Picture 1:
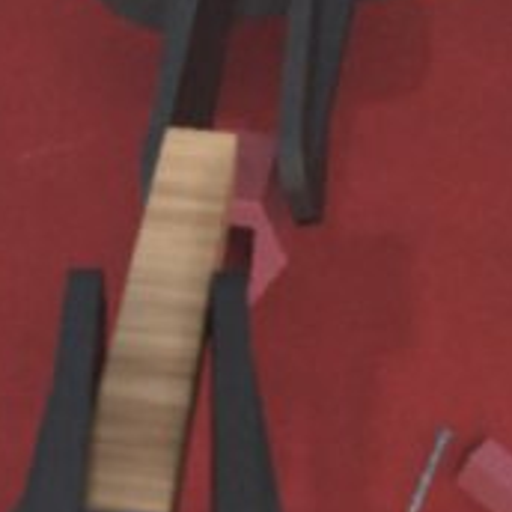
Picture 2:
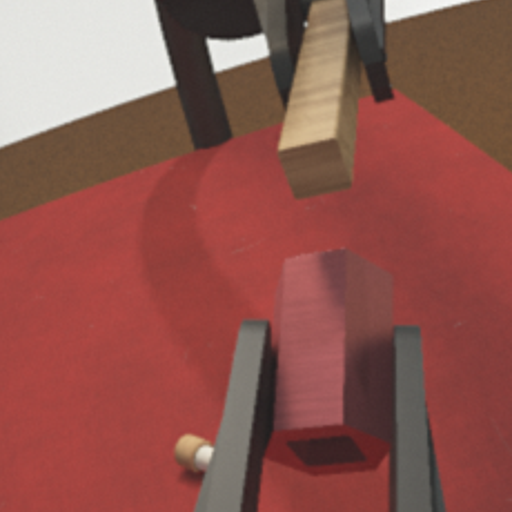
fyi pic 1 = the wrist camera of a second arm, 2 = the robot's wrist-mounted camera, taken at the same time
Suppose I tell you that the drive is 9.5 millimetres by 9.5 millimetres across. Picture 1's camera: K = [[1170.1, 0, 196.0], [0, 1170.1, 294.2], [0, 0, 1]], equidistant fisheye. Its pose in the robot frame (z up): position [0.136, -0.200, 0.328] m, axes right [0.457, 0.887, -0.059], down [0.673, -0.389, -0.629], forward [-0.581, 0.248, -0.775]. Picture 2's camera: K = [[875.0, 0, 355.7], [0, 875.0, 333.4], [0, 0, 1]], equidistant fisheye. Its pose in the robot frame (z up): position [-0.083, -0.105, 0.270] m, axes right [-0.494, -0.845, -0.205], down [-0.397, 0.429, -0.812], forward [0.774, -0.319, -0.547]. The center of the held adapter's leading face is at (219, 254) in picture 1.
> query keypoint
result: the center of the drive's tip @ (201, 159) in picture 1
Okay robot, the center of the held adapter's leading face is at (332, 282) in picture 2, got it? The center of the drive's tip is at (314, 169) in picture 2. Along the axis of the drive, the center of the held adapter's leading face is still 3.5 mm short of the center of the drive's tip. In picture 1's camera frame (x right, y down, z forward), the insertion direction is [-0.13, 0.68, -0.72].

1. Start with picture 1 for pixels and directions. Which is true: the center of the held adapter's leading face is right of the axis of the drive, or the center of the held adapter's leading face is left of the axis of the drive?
Right
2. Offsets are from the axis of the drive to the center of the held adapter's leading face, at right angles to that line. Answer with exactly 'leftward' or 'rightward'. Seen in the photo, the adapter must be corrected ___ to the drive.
leftward
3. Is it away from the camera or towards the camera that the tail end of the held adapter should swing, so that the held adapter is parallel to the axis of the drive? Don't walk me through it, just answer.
Towards
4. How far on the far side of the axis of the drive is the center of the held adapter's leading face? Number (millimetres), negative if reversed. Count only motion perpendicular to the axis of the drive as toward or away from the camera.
+19.1
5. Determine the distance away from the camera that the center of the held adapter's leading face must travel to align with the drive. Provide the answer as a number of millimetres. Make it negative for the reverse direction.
-19.1
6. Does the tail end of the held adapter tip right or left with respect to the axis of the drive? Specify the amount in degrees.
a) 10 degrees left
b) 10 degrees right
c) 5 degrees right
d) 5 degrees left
c
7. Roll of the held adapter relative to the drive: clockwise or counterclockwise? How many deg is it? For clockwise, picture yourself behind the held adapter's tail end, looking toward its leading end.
0 degrees
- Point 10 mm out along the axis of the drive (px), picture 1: (210, 117)
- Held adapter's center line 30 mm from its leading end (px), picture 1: (246, 180)
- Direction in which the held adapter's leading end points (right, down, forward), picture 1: [-0.17, 0.45, -0.88]
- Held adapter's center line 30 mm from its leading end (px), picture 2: (327, 450)
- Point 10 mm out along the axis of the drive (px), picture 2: (309, 206)
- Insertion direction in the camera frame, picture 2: [0.04, -0.68, 0.73]
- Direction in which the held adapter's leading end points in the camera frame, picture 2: [0.01, -0.86, 0.52]
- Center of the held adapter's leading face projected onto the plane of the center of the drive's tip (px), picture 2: (334, 269)
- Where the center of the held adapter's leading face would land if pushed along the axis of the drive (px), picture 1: (217, 269)
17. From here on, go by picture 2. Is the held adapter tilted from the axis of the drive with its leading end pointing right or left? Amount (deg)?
Left, 3 degrees
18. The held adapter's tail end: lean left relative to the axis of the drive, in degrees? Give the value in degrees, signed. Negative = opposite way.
-3
